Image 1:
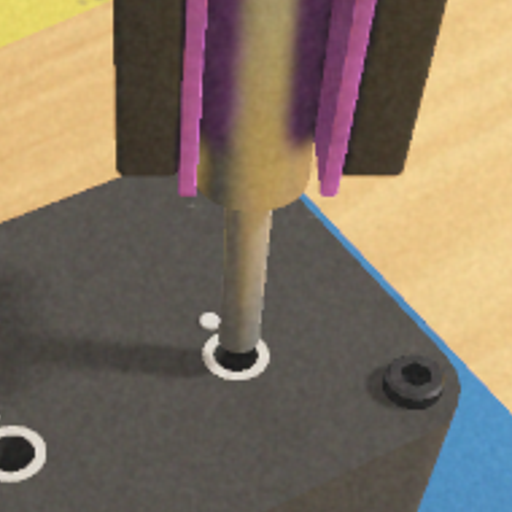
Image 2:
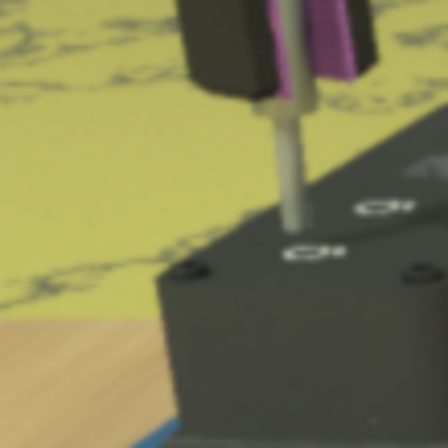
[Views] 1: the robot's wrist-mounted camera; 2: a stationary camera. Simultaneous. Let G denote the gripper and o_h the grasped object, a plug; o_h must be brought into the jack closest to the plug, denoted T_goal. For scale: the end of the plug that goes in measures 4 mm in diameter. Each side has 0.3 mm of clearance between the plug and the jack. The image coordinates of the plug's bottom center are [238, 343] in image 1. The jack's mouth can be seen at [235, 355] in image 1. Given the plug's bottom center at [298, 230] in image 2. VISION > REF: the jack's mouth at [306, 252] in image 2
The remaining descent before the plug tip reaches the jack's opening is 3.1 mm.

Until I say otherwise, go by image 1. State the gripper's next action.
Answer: Swing the plug's rear end 3° toward the camera, pivoting on its bottom. Shift the plug 1.5 mm away from the camera. Then push it straight in.
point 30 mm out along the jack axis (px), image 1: [266, 65]
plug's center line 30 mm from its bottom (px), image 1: [263, 24]
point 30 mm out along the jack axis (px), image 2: [276, 50]
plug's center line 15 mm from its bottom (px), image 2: [287, 130]
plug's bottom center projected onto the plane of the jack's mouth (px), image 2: [301, 251]
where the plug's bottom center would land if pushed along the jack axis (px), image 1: [235, 366]
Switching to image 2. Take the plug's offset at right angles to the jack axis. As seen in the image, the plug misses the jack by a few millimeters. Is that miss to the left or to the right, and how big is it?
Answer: To the left, 0.8 mm
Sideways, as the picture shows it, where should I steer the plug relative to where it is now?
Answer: Further right
